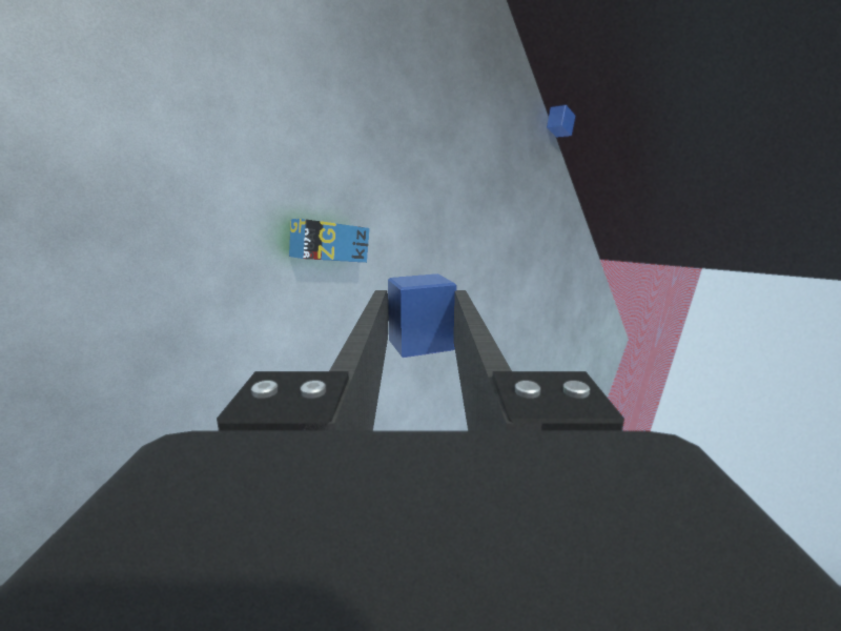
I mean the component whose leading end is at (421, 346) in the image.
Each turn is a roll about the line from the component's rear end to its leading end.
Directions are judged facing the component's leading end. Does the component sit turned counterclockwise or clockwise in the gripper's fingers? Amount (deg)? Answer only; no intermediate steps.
20° clockwise

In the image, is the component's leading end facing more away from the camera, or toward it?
away
